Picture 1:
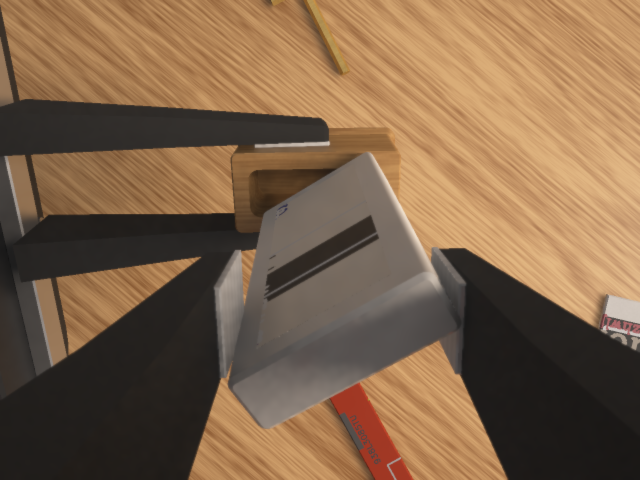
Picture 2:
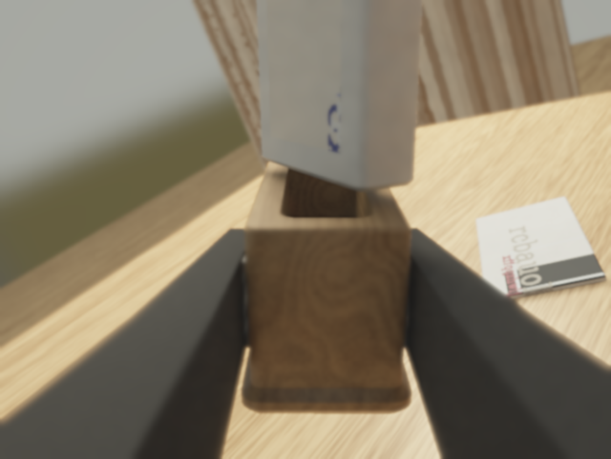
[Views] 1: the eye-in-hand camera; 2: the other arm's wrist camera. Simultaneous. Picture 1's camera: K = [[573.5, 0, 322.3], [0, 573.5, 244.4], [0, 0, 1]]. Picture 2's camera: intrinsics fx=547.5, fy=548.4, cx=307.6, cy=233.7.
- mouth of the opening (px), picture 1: [316, 193]
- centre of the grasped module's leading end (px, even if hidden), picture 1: [324, 198]
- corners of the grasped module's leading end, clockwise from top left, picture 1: [265, 214], [368, 153], [384, 181], [283, 240]
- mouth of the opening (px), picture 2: [324, 186]
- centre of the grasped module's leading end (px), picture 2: [329, 171]
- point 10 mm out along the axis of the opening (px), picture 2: [324, 125]
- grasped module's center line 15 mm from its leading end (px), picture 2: [329, 79]
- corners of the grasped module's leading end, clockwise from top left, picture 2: [265, 160], [305, 155], [409, 185], [361, 192]
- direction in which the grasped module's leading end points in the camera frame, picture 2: [0.01, 0.95, 0.30]
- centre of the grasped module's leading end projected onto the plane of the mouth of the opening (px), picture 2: [328, 183]
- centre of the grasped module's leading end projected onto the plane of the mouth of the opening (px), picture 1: [324, 196]
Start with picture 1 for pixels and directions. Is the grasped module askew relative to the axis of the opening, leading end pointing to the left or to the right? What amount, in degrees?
left, 1°
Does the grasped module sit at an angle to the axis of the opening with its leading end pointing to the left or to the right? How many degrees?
left, 1°
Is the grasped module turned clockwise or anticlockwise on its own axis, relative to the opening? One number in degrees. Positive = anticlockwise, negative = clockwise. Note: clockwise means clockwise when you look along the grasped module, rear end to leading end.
+30
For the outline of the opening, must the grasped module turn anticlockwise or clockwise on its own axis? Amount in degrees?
clockwise, 30°
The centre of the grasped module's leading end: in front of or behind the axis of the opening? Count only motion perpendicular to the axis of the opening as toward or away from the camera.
behind
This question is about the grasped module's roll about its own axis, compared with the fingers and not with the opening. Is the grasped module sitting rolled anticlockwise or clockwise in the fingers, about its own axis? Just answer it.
anticlockwise
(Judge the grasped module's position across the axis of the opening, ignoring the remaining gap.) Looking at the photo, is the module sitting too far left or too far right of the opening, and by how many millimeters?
Too far right, 2 mm
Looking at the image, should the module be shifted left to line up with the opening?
Yes
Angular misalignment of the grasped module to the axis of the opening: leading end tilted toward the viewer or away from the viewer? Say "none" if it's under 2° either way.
none
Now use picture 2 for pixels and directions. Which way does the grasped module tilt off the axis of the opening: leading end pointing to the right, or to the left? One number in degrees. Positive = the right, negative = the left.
0
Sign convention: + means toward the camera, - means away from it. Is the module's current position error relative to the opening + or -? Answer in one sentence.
The error is -.
